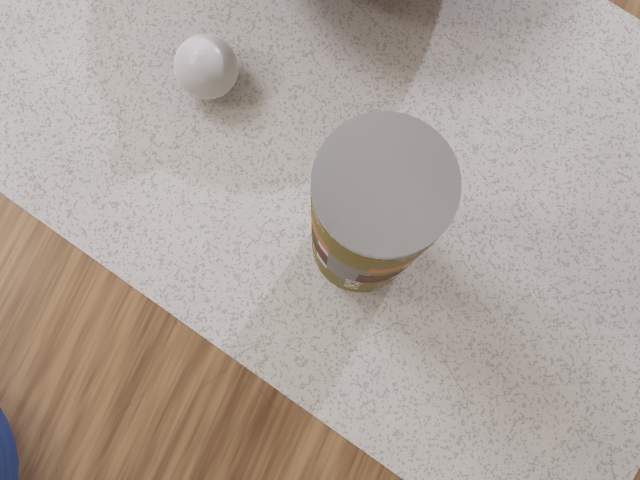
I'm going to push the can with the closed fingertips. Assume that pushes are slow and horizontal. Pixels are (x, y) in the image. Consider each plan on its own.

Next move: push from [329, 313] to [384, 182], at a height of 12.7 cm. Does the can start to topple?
Yes

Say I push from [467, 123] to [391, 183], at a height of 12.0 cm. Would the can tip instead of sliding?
Yes
